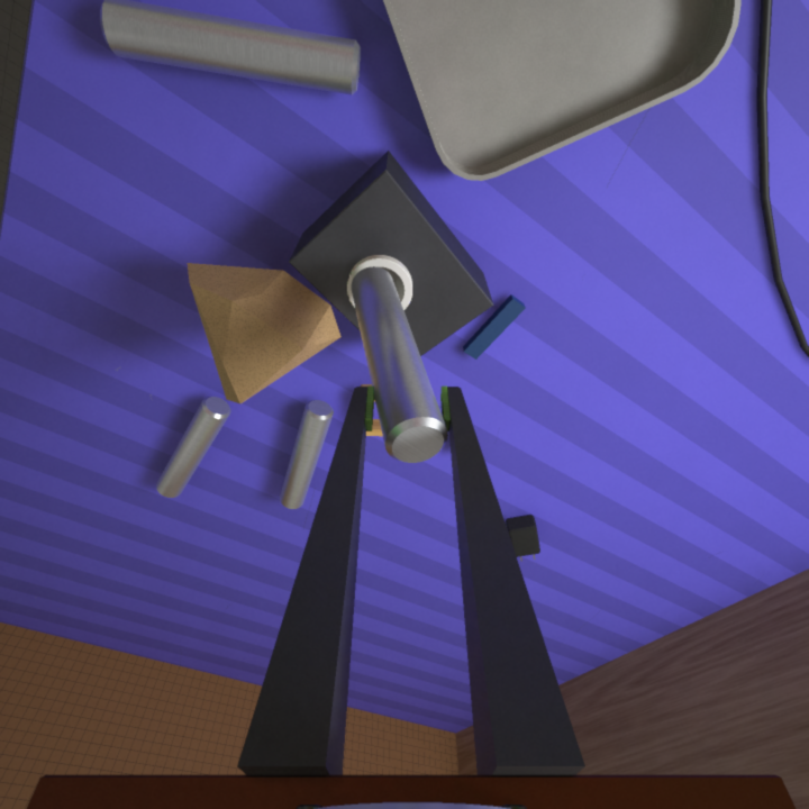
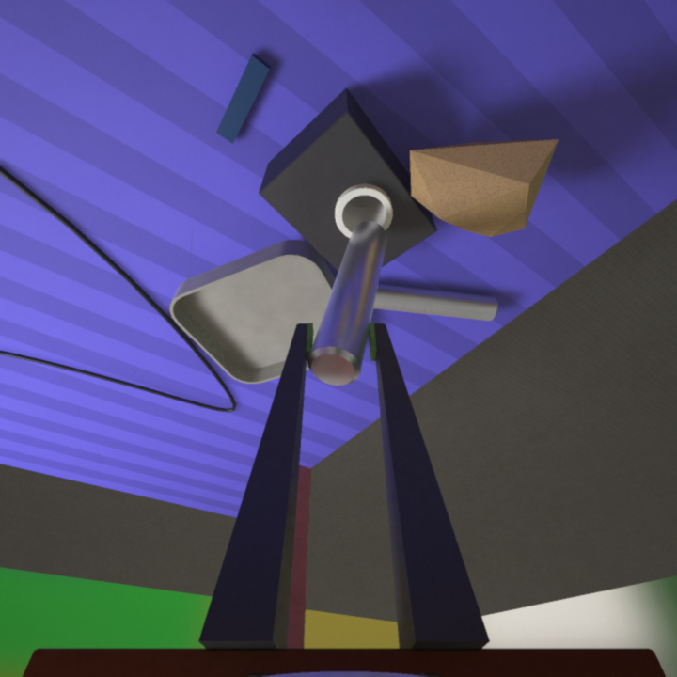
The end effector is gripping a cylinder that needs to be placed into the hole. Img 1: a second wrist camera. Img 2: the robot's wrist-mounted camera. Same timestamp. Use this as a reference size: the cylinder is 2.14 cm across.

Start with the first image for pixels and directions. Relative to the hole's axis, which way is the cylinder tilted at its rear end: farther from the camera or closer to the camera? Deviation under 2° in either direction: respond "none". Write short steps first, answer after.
If it were straight, the cylinder would be seen about 25° from end-on
It's seen about 28° from end-on
Its rear end leans 28 - 25 = 3° farther from the camera, so its tip points closer to the camera
Final answer: Farther
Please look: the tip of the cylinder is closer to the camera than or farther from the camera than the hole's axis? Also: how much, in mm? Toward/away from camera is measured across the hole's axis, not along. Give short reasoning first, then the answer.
The first image: tip at [371, 284], hole at [379, 290]
The second image: tip at [369, 236], hole at [363, 216]
Let g be the gap along the axis, d the offset away from the first image's camera, and s the offset to the right in the first image
s ≈ -4.4 mm
In the first image it looks -2.4 mm out along the axis: 0.42 g + 0.91 d + 0.02 s = -2.4
In the second image it looks 12.0 mm out along the axis: 0.48 g - 0.85 d - 0.23 s = 12.0
Solving: g = 10.1 mm, d = -7.2 mm
Final answer: 7.2 mm closer
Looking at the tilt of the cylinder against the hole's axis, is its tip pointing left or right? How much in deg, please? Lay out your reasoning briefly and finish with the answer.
Tip at [371, 284]
50 mm back along its center line: [387, 340]
If it were straight, that would be at [365, 335]
The difference has a component of 22.7 px right
At about 2.38 px/mm, that's 22.7 / 2.38 = 9.5 mm
Its rear end leans asin(9.5 / 50) = 11° that way, so its tip points left
Final answer: 11° left
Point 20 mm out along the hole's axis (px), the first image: [378, 308]
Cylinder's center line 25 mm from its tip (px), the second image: [363, 257]
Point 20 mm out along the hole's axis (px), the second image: [365, 233]
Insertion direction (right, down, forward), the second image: [0.00, -0.71, 0.70]
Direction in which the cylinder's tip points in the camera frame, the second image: [0.19, -0.66, 0.73]
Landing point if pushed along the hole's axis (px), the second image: [368, 227]
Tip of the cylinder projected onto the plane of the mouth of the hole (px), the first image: [372, 276]
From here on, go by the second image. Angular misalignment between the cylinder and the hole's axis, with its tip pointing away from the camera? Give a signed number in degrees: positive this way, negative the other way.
+5
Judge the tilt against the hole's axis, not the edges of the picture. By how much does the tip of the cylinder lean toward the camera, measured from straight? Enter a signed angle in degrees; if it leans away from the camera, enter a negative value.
-5°
